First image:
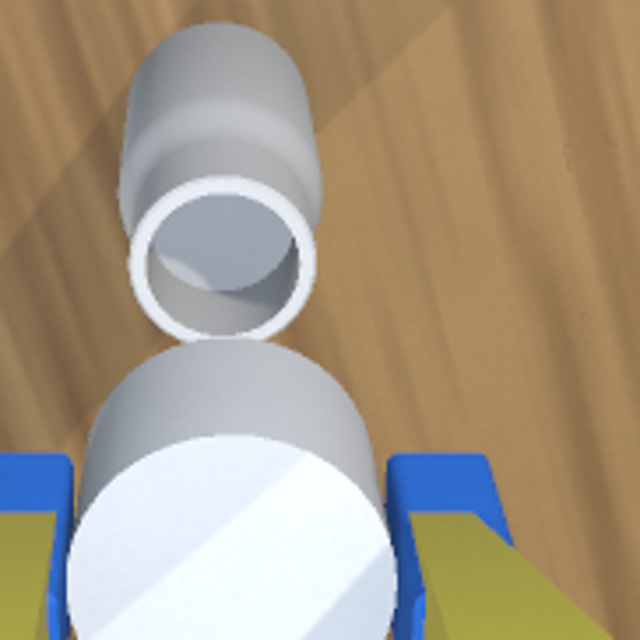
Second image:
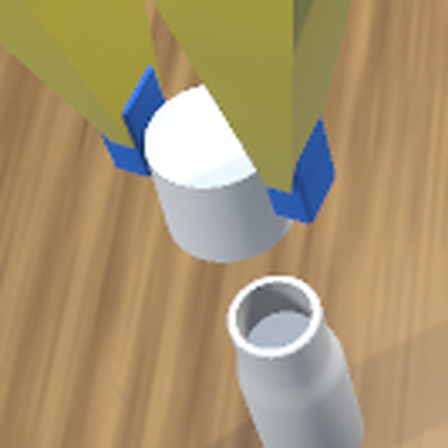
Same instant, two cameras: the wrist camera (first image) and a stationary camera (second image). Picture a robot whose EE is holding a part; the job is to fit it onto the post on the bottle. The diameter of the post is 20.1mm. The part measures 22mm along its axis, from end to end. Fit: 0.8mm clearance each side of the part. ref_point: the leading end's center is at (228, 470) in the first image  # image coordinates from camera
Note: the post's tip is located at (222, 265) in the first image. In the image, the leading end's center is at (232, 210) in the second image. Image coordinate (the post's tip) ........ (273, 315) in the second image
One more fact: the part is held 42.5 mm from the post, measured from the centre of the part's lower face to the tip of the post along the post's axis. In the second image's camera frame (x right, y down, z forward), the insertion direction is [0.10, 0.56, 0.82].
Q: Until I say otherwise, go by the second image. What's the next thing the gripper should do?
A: Tilt the part's back end 3 degrees left and 4 degrees toward the camera, pivoting on its leading end. Move the part 1.3 mm right and 1.5 mm away from the camera. Then push it straight on.
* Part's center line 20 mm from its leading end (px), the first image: (230, 575)
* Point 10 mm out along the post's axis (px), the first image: (223, 302)
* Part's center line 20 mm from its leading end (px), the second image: (214, 141)
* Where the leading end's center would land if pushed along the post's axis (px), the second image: (270, 322)
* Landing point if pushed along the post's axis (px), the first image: (222, 282)
